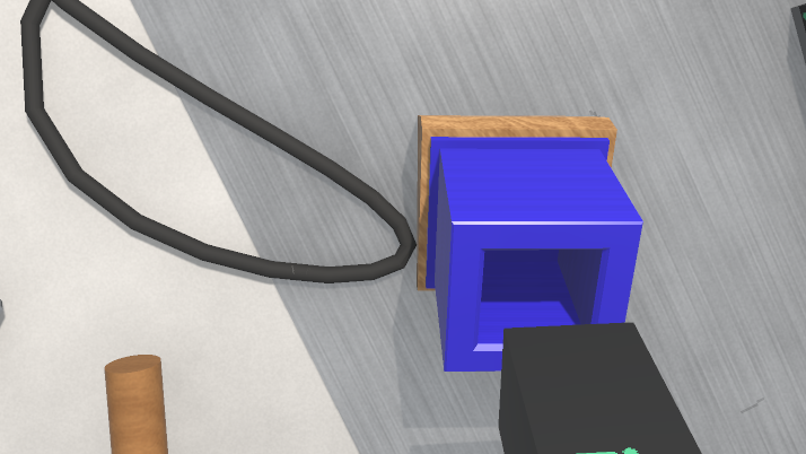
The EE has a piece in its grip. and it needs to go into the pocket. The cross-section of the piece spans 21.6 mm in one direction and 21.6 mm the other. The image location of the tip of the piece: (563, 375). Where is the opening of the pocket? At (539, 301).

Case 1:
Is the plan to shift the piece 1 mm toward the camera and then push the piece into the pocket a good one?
Yes. It's already straight, so go ahead.

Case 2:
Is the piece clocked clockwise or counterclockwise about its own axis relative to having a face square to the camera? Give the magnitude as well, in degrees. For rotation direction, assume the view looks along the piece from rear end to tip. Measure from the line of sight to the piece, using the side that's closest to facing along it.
19.3 degrees clockwise

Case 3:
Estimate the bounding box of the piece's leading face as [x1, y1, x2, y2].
[498, 321, 633, 426]

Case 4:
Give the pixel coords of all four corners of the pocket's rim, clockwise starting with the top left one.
(485, 252), (603, 252), (589, 346), (478, 347)

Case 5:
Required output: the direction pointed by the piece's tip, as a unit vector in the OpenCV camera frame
[-0.06, -0.43, 0.90]

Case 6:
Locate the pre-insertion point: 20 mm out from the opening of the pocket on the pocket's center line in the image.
(561, 373)

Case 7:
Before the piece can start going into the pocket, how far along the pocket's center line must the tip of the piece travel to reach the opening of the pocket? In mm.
20 mm

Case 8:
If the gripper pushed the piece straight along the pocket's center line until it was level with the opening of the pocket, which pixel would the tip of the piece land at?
(541, 305)

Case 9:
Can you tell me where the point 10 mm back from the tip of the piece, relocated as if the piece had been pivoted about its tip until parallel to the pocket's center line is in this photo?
(577, 419)

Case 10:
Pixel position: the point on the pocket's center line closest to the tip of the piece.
(560, 371)

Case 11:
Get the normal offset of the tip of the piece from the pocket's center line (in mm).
1
